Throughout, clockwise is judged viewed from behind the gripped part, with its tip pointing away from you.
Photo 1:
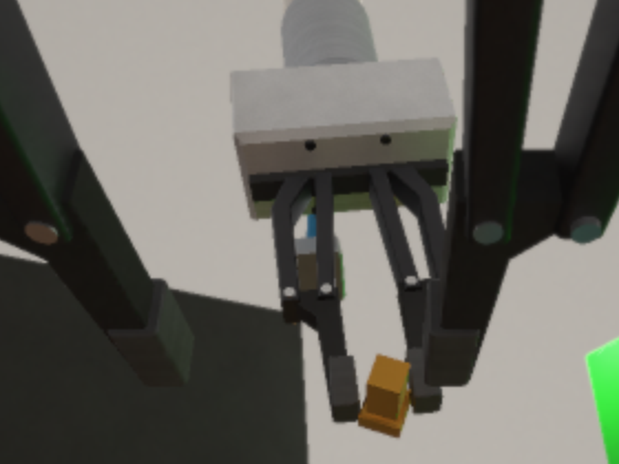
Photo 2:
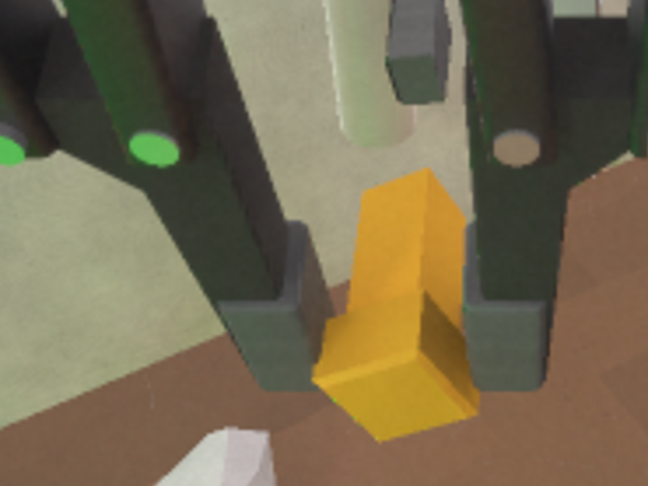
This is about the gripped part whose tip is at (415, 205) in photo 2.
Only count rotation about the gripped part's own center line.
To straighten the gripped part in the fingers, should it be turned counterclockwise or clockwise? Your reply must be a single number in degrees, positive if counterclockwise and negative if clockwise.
-25.5
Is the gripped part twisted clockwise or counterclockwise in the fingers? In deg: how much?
Counterclockwise, 25.5°
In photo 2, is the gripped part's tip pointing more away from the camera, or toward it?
Away
